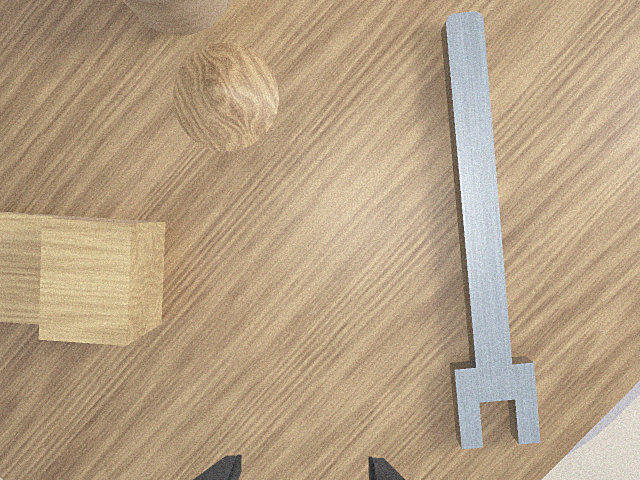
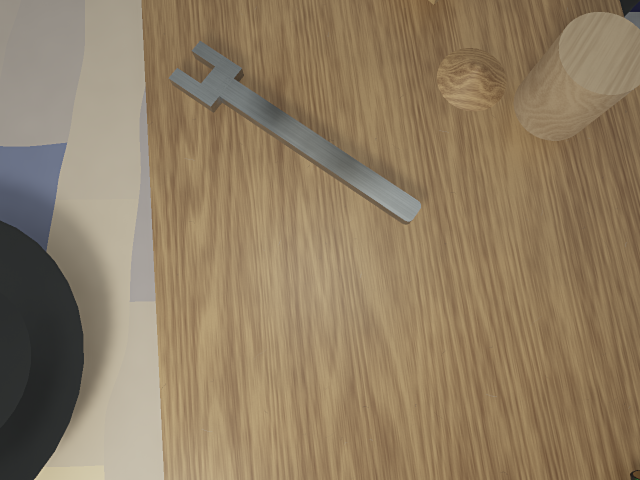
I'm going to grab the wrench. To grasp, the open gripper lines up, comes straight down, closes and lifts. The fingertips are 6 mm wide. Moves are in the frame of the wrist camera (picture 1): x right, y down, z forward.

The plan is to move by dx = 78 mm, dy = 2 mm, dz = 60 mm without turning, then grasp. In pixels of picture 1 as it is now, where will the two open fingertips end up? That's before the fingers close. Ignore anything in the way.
(429, 404) and (521, 405)

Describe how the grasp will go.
A finger hits the wrench on the way in.

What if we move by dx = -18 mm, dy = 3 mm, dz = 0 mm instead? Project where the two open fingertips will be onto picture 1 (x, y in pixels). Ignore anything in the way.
(187, 470) and (313, 472)

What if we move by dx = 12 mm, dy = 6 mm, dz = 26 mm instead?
(283, 446) and (392, 447)

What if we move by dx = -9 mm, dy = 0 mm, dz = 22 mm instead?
(228, 435) and (339, 436)

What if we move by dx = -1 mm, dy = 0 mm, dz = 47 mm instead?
(257, 410) and (354, 411)
